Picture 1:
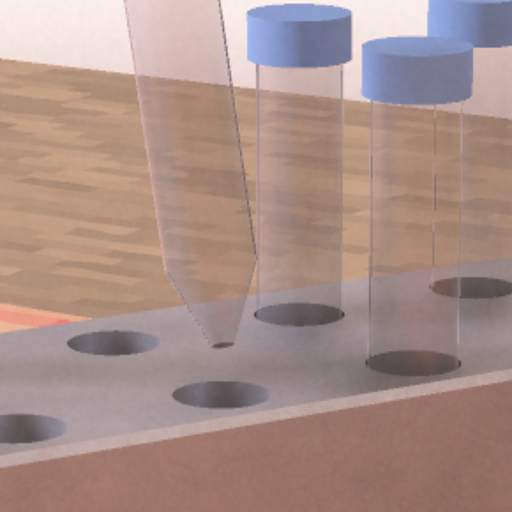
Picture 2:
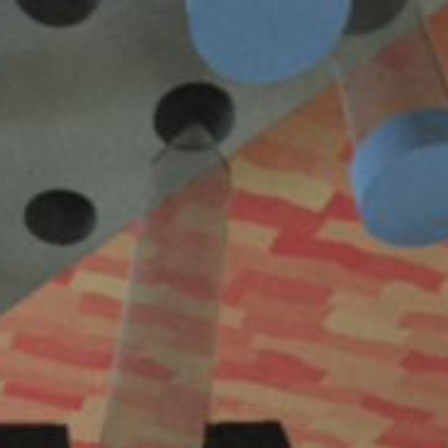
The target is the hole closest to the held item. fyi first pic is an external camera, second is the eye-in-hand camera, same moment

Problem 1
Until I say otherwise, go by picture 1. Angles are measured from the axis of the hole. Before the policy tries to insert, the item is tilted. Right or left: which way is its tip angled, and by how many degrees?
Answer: Right, 8 degrees
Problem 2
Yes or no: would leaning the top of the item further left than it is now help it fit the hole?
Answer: no
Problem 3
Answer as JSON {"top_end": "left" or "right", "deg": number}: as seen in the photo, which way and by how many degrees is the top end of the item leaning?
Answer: {"top_end": "left", "deg": 8}
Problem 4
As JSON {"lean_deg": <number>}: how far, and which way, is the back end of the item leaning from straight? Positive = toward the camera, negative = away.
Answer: {"lean_deg": -2}
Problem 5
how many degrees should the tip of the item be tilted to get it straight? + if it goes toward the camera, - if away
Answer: -2°
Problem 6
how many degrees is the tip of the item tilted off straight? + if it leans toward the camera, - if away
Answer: +2°
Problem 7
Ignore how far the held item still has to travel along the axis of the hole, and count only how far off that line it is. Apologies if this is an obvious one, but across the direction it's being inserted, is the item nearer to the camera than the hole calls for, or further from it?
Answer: further
